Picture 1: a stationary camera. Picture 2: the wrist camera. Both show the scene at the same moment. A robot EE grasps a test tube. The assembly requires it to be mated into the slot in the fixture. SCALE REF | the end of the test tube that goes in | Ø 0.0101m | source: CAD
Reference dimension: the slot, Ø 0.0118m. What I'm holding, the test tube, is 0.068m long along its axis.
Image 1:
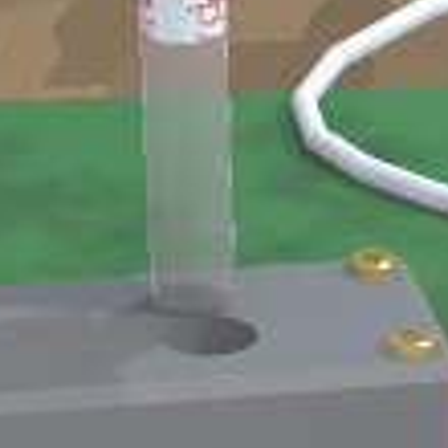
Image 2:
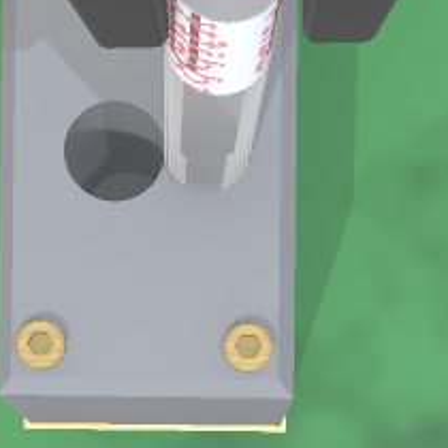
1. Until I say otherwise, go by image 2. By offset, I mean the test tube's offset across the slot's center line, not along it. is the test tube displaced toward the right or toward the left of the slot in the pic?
toward the right
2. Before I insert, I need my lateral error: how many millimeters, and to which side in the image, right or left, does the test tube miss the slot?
10.7 mm, right
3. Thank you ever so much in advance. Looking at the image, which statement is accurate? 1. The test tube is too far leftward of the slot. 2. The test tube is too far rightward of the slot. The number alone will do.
2
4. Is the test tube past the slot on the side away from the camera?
No
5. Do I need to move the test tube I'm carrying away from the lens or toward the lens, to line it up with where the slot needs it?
I need to move it away from the lens.
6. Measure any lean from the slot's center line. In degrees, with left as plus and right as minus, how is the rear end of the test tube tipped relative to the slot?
-2°
